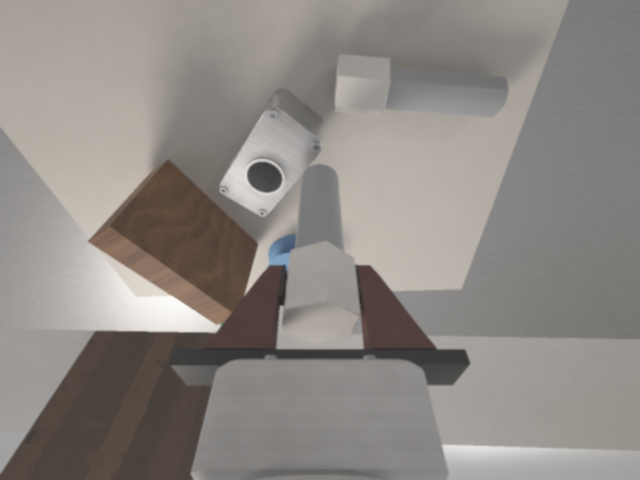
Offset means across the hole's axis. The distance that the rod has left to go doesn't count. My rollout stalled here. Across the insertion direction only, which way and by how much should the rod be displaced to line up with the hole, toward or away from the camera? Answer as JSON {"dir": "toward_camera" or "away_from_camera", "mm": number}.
{"dir": "away_from_camera", "mm": 15.3}
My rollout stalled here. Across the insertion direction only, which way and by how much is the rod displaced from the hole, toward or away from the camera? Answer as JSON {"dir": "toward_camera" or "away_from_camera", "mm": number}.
{"dir": "toward_camera", "mm": 15.3}
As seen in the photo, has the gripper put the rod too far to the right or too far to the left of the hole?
It has put it too far to the right.
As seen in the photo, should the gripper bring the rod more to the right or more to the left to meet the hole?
It should bring it more to the left.
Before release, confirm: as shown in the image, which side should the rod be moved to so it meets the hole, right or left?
Left
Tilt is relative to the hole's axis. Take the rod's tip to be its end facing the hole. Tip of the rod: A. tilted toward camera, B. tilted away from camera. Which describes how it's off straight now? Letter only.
A
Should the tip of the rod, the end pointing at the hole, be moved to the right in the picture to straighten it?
Yes
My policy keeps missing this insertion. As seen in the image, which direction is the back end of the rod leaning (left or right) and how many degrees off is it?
Right, 2 degrees
